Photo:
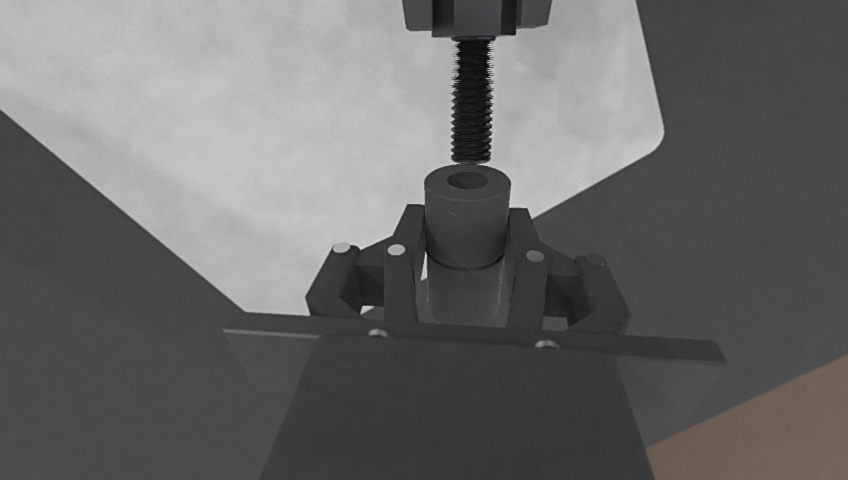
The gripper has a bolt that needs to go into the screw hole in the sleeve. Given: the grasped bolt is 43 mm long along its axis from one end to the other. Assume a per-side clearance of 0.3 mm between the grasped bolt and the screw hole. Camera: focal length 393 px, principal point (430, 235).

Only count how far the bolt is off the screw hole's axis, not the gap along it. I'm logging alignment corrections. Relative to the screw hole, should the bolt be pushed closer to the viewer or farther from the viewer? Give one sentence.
It should be pushed farther from the viewer.
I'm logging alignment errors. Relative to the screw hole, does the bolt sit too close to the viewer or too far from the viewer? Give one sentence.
It sits too close to the viewer.
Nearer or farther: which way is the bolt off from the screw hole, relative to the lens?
Nearer
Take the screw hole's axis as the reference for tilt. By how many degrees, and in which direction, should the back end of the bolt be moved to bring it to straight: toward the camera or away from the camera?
8°, toward the camera
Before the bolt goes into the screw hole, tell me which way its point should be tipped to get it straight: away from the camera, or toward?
Away
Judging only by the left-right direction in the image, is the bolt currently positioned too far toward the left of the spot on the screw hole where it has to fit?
No
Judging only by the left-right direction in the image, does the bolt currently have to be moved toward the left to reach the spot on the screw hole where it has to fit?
Yes
